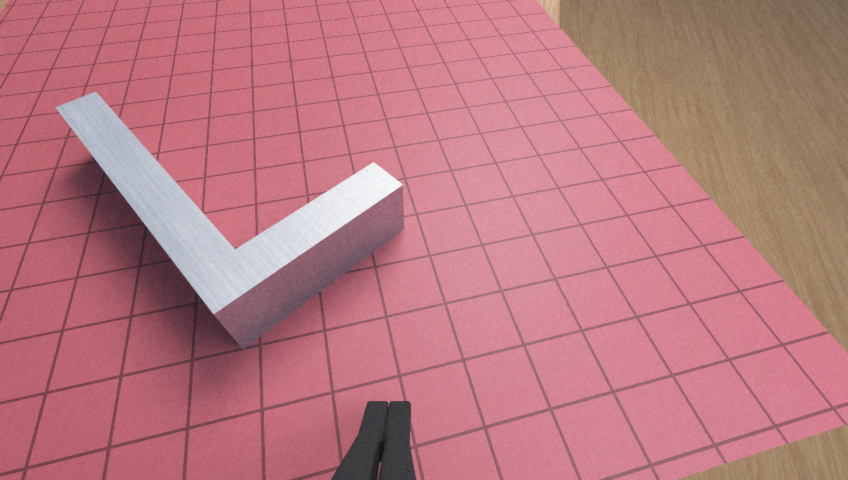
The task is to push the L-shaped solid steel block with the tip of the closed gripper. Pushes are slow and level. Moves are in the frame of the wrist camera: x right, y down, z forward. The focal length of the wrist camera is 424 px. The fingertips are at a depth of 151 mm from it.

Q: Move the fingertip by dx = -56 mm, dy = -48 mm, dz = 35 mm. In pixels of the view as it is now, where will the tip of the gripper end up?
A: [268, 268]

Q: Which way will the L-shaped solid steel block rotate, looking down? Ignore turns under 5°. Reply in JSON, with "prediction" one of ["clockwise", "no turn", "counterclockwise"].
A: {"prediction": "no turn"}

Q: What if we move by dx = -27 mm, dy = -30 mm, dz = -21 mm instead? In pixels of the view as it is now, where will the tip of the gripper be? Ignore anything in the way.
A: [296, 339]

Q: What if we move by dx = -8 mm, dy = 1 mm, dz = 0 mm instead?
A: [367, 412]

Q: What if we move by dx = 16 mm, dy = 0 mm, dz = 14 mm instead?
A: [432, 396]

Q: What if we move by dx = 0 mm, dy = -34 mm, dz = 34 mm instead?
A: [395, 302]
